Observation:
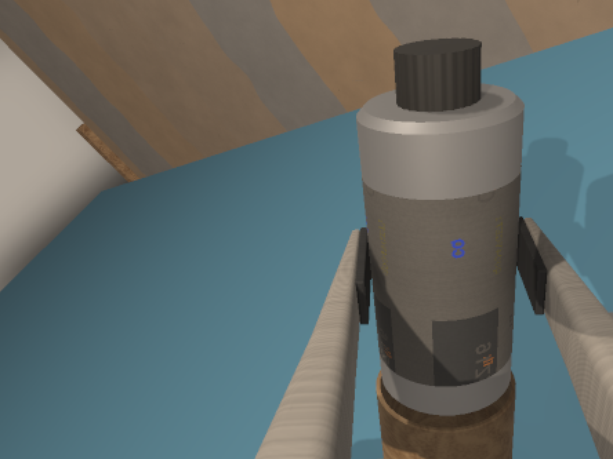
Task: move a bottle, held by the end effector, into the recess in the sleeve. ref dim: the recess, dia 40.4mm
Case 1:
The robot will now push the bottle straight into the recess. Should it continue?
Yes. It's lined up and straight, so slide it straight in.
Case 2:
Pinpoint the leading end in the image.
x=445, y=375
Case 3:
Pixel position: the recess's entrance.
x=444, y=381
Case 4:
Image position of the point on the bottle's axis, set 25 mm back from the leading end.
x=443, y=308
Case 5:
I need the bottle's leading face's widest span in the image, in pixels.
115
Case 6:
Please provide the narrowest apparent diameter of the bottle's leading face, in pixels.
74
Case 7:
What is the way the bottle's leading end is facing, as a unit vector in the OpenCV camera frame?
[0.10, 0.85, 0.52]
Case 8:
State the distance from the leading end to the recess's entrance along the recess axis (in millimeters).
2.0
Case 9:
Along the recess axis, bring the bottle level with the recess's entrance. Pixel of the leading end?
x=445, y=380
